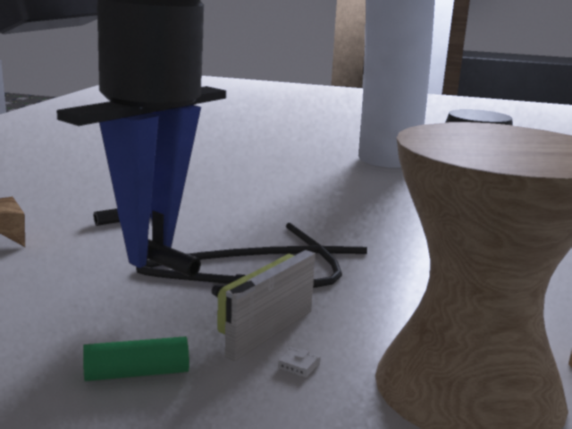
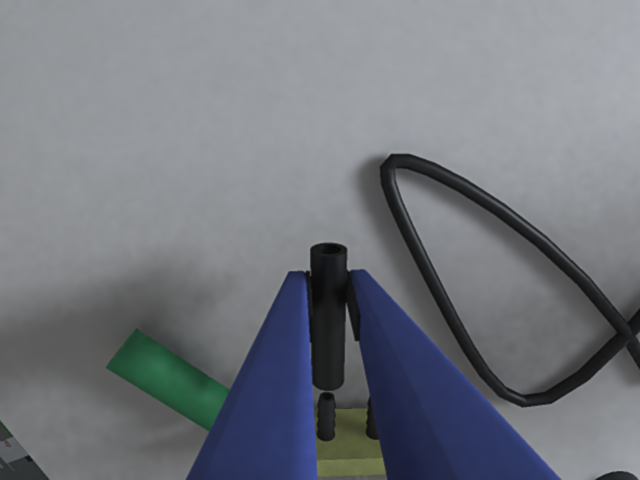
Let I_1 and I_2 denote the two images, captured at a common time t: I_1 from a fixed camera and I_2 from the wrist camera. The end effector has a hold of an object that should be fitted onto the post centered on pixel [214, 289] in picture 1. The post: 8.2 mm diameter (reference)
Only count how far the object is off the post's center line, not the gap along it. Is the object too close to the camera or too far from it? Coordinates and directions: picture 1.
Too close

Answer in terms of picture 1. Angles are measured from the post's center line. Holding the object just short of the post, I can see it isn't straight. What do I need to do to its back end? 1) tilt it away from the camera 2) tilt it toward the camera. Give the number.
1

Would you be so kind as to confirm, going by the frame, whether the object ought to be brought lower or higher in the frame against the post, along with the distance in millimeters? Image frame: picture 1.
Lower, 8.4 mm

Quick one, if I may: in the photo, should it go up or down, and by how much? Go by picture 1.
Down, 8.4 mm

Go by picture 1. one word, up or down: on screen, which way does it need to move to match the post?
down
